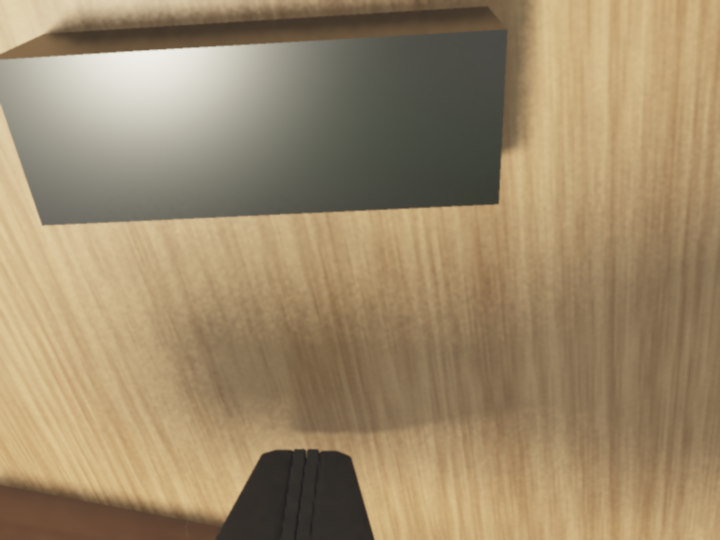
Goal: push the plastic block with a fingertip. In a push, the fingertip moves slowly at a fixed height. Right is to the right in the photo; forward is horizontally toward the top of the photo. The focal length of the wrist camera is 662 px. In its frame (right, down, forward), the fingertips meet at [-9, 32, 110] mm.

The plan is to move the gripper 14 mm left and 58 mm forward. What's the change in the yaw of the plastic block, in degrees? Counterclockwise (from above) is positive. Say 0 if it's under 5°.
-22
